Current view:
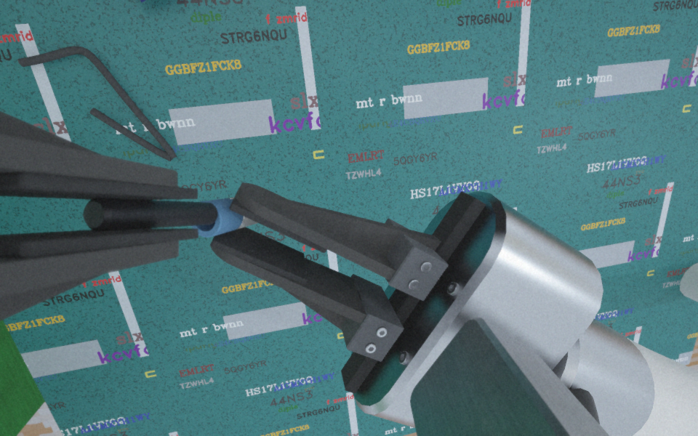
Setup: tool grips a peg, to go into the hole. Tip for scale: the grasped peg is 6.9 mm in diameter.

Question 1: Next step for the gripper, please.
Tilt the peg's tail end 6° toward the bottom of the picture, pivoting on its tip. Move the peg 1.5 mm toward the bottom of the picture and 3.0 mm away from the viewer. Then guide it straight in.
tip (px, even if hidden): (209, 213)
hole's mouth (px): (204, 219)
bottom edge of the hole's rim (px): (207, 231)
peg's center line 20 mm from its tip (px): (160, 214)
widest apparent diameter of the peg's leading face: 17 px
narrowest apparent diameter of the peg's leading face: 15 px
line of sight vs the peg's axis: 35°
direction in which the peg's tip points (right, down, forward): [0.21, -0.02, 0.98]
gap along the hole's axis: 1.1 mm
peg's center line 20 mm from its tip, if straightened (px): (160, 222)
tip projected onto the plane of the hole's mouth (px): (211, 213)
